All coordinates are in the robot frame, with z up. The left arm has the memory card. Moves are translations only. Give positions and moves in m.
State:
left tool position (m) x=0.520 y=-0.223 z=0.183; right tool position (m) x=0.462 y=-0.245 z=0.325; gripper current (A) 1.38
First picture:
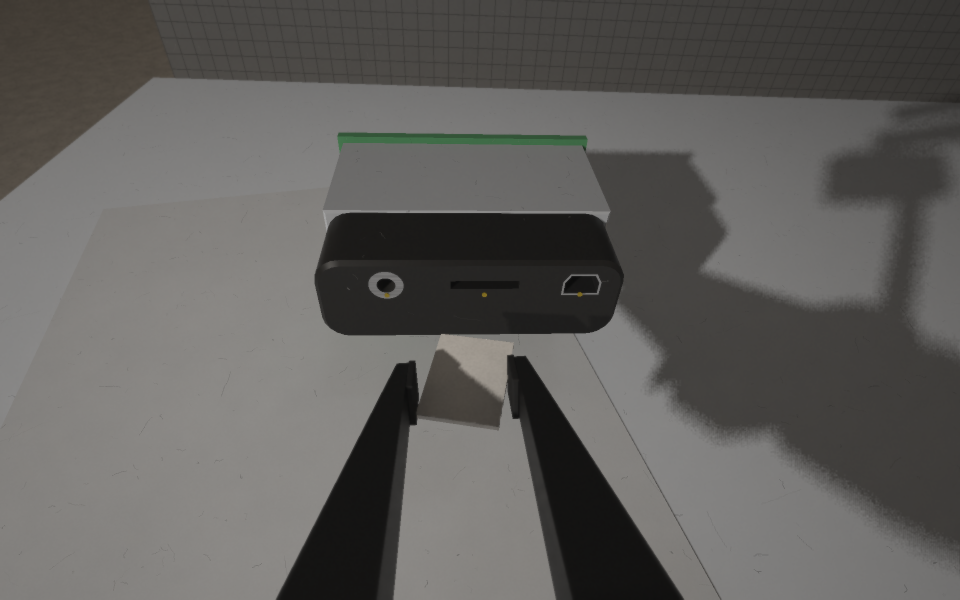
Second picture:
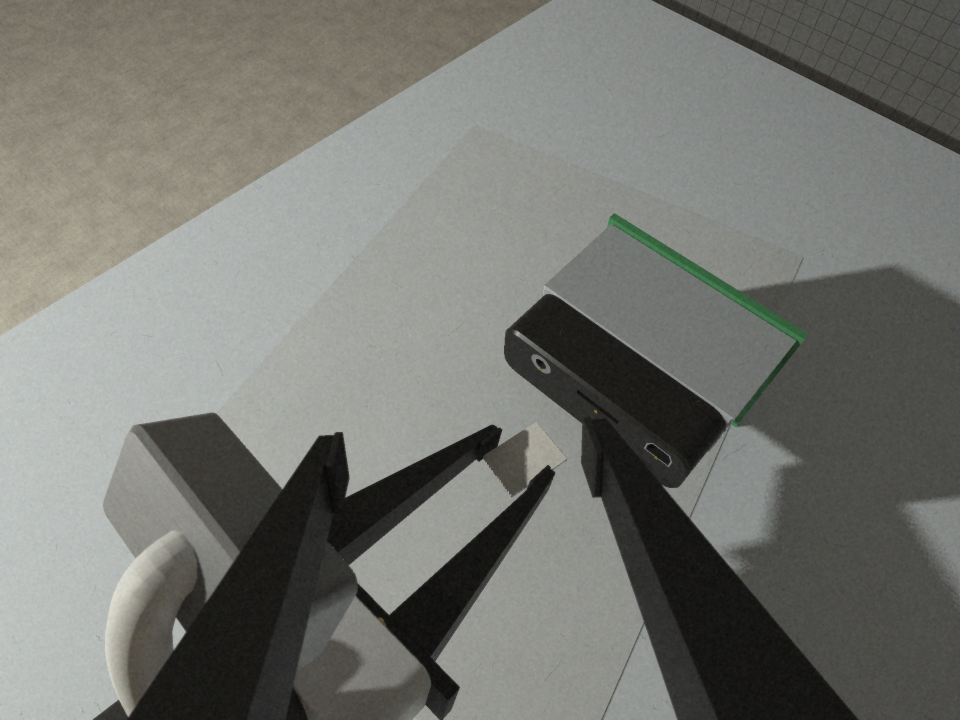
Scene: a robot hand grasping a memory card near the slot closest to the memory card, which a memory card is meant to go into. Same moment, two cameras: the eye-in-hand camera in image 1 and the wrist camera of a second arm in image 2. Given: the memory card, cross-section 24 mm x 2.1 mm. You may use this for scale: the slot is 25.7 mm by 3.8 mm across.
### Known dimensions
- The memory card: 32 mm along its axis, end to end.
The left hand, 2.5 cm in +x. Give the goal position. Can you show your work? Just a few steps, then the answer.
Now at x=0.520 y=-0.223 z=0.183
Move by x=0.025 y=0.000 z=0.000
x: 0.520 + 0.025 = 0.545
y: -0.223 + 0.000 = -0.223
z: 0.183 + 0.000 = 0.183
So: x=0.545 y=-0.223 z=0.183
